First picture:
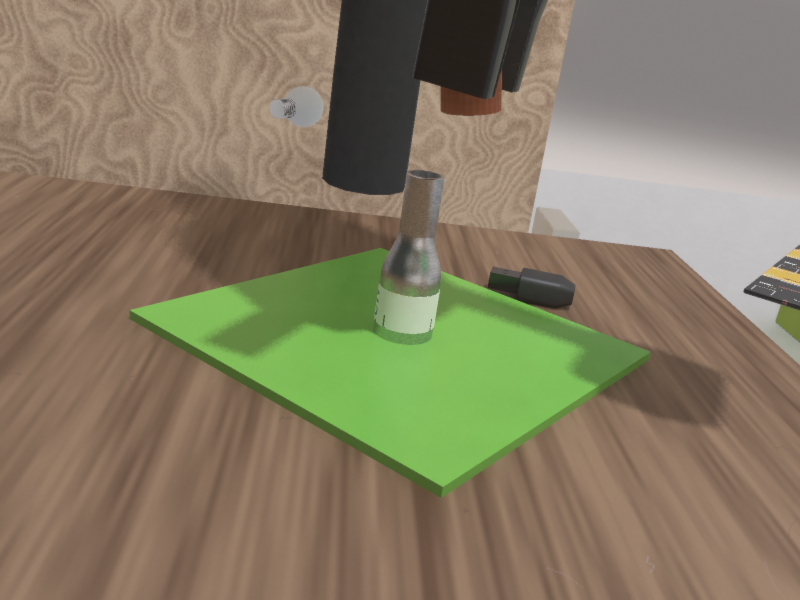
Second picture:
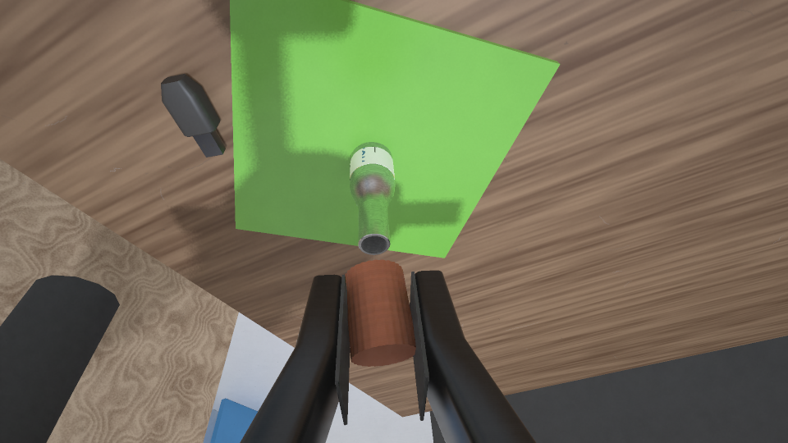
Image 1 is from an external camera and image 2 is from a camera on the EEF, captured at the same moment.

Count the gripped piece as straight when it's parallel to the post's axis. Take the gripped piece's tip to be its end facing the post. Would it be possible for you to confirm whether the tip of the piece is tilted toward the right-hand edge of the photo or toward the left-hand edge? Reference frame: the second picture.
It is tilted toward the left-hand edge.
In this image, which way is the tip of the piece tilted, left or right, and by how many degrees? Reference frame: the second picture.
Left, 5 degrees
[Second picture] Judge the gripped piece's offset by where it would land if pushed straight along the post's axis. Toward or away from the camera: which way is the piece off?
Toward the camera
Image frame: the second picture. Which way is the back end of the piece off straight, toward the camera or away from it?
Away from the camera, by 8°.
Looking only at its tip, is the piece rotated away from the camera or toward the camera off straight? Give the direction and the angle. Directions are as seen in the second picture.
Toward the camera, 8°
